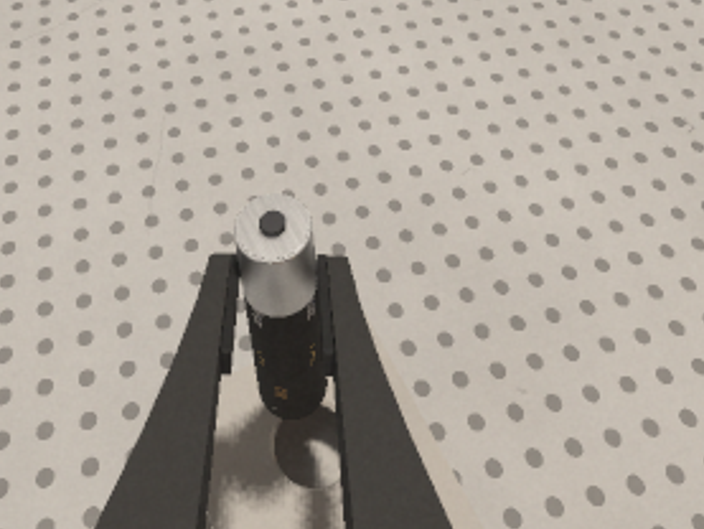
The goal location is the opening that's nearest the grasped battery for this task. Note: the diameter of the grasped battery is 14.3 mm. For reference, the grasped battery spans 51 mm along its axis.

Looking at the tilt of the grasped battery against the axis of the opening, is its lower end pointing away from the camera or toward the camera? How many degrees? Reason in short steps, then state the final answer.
If it were straight, the grasped battery would be seen about 29° from end-on
It's seen about 29° from end-on
Its upper end leans 29 - 29 = 0°
=> 0°

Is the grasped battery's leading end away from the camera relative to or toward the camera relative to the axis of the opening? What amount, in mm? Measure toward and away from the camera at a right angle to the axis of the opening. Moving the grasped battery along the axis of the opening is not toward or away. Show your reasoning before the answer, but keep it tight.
Lower end at x=292, y=383, opening at x=312, y=442
Gap along the axis ≈ 13.2 mm
Pushed straight in, it lands at x=291, y=419
Its miss has a component of 21.6 px away from the camera
Scale that way ≈ 5.17 px/mm
Offset = 21.6 / 5.17 = 4.2 mm
=> away, 4.2 mm

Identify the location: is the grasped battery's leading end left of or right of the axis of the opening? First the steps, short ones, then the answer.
Lower end at x=292, y=383, opening at x=312, y=442
Gap along the axis ≈ 13.2 mm
Pushed straight in, it lands at x=291, y=419
Its miss has a component of 21.8 px left
Scale that way ≈ 4.75 px/mm
Offset = 21.8 / 4.75 = 4.6 mm
=> left

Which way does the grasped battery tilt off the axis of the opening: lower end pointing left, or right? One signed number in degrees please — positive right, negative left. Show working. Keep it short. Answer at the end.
Lower end at x=292, y=383
50 mm back along its center line: x=272, y=226
If it were straight, that would be at x=297, y=225
The difference has a component of 24.4 px left
At about 5.54 px/mm, that's 24.4 / 5.54 = 4.4 mm
Its upper end leans asin(4.4 / 50) = 5° that way, so its lower end points right
=> 5

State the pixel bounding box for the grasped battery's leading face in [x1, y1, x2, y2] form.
[258, 348, 327, 420]

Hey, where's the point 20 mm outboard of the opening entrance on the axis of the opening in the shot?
x=315, y=387

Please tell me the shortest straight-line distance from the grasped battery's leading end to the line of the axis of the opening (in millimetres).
6.2 mm

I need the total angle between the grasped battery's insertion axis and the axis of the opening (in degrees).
5°
